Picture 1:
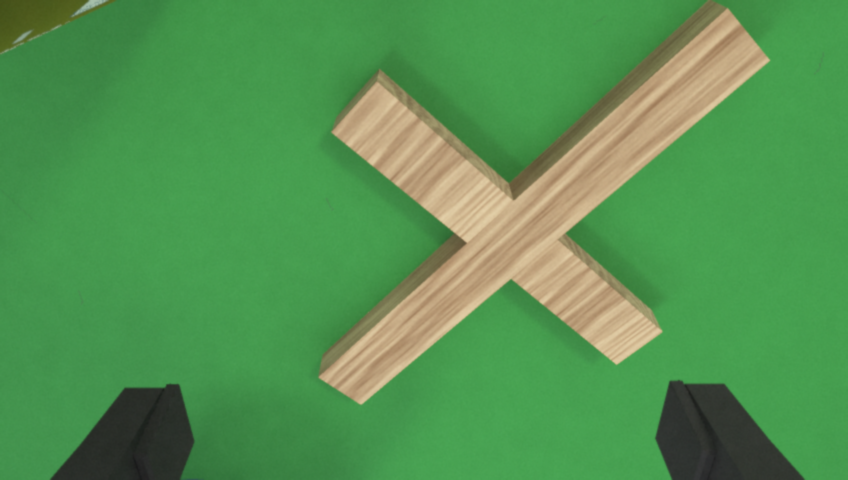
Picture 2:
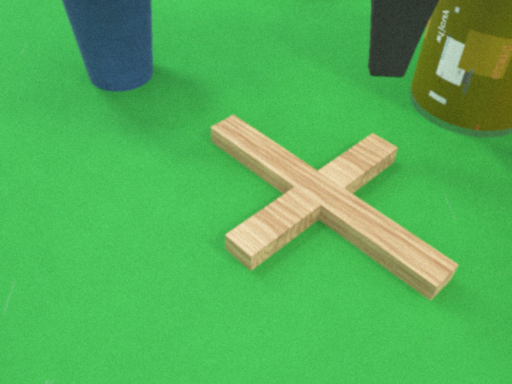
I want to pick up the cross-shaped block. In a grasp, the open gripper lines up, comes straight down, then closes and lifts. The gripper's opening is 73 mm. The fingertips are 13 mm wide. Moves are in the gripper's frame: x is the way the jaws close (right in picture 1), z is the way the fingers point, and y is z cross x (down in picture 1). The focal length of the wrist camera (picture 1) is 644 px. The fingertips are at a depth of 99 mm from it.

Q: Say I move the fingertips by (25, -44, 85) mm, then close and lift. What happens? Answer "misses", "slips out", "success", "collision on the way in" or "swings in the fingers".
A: collision on the way in

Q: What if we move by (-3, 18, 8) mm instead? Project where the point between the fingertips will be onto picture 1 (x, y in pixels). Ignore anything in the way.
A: (410, 451)

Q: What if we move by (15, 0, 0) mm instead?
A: (519, 409)
